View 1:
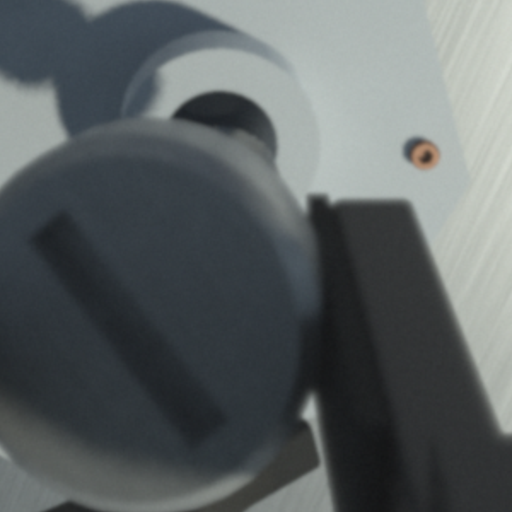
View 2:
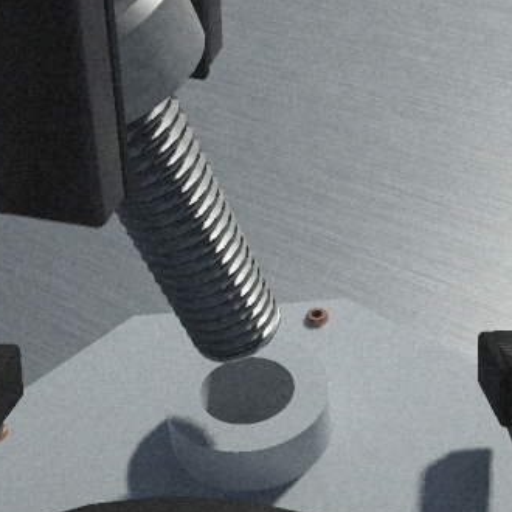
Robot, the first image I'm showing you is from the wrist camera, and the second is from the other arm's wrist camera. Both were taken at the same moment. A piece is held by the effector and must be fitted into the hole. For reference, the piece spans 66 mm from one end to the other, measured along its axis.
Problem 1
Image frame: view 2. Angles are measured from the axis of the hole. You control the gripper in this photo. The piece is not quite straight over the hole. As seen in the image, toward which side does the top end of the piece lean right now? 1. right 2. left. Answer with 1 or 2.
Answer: 2

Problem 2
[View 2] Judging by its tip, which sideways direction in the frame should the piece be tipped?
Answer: Left

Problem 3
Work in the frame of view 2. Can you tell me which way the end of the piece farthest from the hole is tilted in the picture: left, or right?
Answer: Left

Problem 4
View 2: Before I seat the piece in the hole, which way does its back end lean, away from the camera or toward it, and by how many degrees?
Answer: Toward the camera, by 4.2 degrees.

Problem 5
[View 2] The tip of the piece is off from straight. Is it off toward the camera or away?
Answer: away

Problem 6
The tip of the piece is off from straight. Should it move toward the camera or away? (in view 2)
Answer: toward
